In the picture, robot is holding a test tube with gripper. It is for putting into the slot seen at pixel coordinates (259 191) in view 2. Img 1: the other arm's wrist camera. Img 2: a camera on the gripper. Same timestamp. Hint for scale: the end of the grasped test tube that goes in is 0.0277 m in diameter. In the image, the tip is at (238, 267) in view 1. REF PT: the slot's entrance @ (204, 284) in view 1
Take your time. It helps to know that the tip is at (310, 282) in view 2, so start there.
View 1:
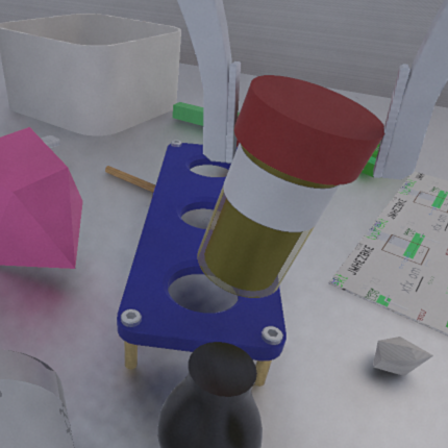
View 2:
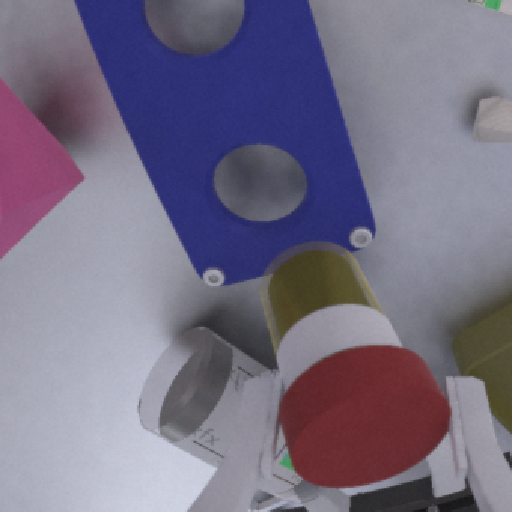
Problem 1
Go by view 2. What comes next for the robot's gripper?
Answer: Tilt the test tube's rear end 12° left, pivoting on its tip. Shift the test tube 15 mm left and 14 mm closer to the camera. Then push it straight in.
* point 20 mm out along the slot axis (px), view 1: (210, 241)
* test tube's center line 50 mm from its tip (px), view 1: (310, 119)
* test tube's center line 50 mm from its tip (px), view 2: (368, 428)
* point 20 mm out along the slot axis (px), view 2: (254, 228)
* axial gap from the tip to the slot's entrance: 24 mm
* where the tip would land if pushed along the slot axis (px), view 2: (308, 234)
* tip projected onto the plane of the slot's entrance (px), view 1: (227, 320)
